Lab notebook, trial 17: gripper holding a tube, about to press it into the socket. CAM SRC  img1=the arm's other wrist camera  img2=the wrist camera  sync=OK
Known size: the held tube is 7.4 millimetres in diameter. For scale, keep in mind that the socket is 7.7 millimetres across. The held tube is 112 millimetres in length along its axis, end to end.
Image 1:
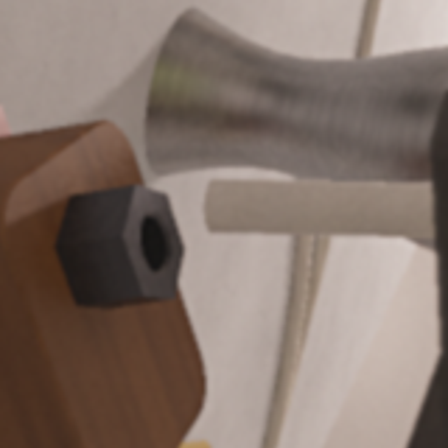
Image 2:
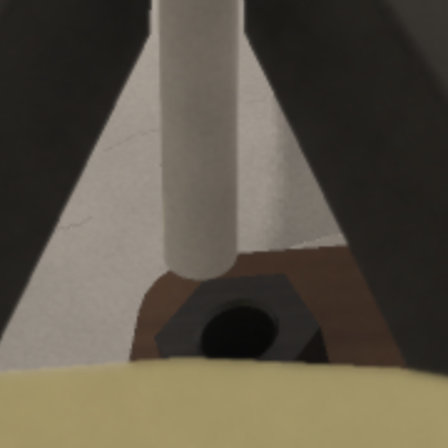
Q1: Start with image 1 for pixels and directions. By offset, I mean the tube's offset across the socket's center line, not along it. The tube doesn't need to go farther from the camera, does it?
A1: No, it doesn't.

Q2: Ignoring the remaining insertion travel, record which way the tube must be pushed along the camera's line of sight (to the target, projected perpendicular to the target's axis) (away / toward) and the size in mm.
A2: Toward, 2.7 mm
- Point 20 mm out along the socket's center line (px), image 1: (301, 220)
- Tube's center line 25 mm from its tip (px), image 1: (398, 210)
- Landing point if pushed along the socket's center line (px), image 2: (215, 304)
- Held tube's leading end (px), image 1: (212, 205)
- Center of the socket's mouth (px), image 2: (236, 332)
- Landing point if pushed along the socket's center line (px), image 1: (161, 213)
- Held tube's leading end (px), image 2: (200, 252)
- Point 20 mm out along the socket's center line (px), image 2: (194, 181)
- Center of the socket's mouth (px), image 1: (156, 242)

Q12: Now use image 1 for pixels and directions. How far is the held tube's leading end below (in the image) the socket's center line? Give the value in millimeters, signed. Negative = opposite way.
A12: -3.8

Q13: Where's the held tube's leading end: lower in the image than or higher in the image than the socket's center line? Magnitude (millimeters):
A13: Higher, 3.8 mm

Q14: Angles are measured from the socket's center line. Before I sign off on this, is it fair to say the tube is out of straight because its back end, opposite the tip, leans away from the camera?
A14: Yes

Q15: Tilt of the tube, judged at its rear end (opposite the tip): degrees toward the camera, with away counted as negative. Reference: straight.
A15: -6°
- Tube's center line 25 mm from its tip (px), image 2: (198, 51)
